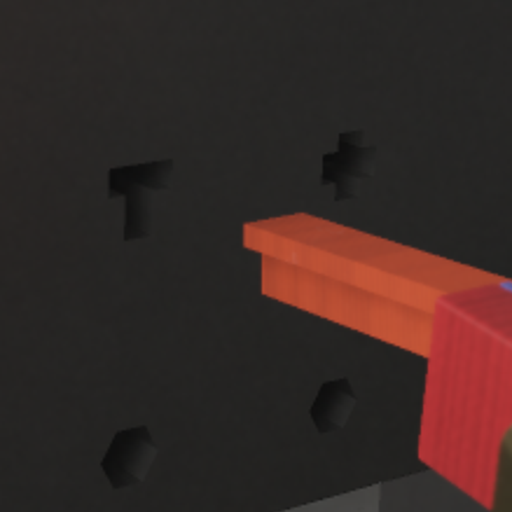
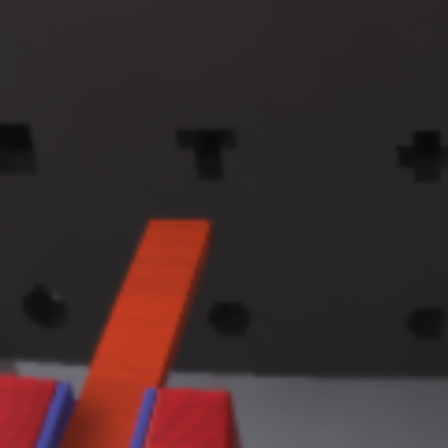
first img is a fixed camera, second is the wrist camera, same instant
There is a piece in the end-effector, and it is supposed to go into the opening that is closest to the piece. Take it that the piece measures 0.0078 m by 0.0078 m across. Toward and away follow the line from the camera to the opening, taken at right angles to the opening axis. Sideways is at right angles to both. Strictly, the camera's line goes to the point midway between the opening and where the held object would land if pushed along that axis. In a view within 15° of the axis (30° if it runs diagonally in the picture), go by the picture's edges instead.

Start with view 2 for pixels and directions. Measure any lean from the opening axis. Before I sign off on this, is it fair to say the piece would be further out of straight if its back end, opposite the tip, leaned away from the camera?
No

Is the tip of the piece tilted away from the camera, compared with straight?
Yes

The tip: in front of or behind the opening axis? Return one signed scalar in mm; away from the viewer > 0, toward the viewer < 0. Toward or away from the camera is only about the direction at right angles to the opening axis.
-0.5

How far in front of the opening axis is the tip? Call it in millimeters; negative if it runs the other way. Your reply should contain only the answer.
0.5

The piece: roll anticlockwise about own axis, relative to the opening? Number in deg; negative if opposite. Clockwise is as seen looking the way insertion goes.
0

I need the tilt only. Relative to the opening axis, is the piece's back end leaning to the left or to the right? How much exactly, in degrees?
left, 1°
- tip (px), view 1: [273, 254]
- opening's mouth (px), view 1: [139, 201]
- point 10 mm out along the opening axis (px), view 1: [194, 225]
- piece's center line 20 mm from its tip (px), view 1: [413, 304]
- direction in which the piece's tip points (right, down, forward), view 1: [-0.49, -0.14, 0.86]
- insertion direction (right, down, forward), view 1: [-0.49, -0.19, 0.85]
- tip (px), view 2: [184, 246]
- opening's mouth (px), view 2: [208, 154]
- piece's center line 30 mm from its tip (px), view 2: [129, 402]
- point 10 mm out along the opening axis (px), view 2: [194, 194]
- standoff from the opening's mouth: 21.9 mm
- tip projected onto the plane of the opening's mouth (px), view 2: [214, 154]
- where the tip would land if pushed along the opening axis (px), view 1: [146, 198]

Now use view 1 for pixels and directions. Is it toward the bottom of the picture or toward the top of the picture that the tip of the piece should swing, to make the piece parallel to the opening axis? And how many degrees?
up, 3°

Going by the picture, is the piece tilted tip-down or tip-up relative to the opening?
tip-down

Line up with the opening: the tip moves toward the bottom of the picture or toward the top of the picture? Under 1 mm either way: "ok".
ok
